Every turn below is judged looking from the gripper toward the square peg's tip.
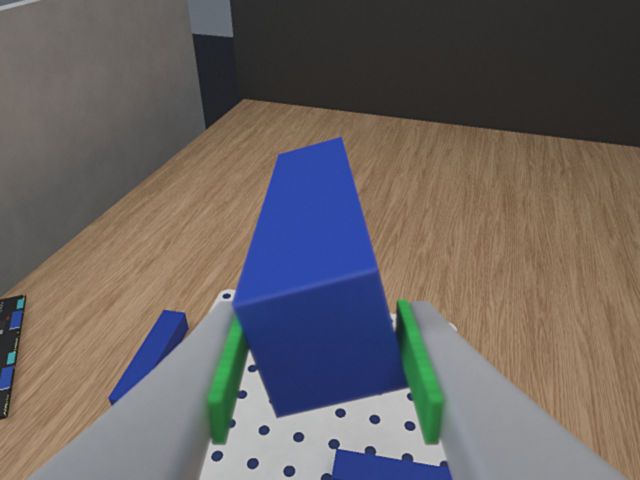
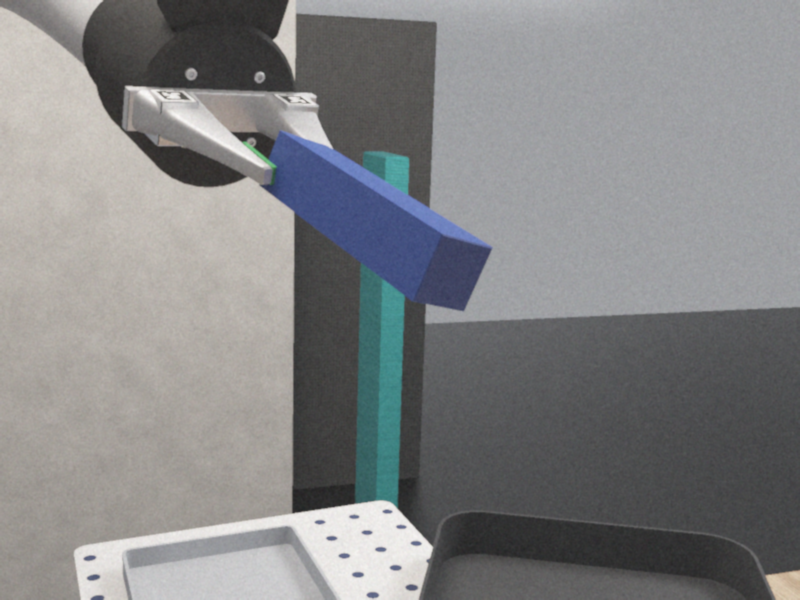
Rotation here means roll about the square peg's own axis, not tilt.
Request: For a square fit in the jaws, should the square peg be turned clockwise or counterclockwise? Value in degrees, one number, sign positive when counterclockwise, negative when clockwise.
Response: -16
